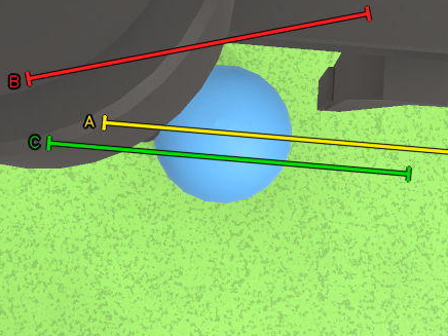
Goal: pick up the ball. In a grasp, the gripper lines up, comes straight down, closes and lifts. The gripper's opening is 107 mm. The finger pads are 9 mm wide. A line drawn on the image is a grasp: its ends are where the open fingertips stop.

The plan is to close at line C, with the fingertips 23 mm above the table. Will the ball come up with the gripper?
Yes
